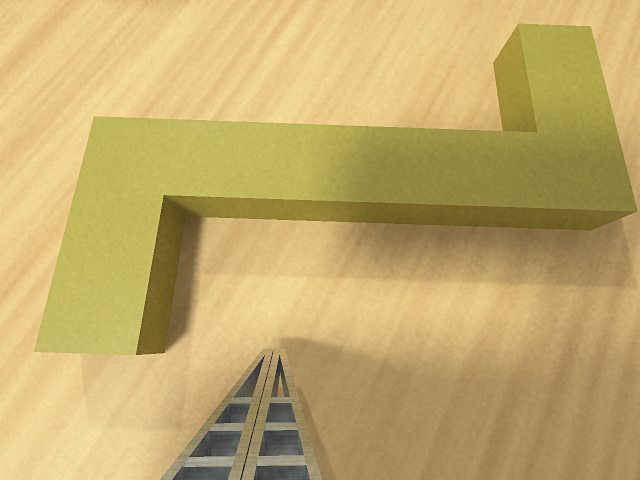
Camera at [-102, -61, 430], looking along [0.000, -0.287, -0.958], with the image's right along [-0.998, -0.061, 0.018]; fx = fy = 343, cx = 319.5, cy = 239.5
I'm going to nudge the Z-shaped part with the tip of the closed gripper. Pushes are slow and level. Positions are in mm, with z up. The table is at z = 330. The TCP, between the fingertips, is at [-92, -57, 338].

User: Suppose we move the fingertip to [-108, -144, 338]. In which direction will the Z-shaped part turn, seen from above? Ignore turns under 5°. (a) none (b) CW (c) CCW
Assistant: b
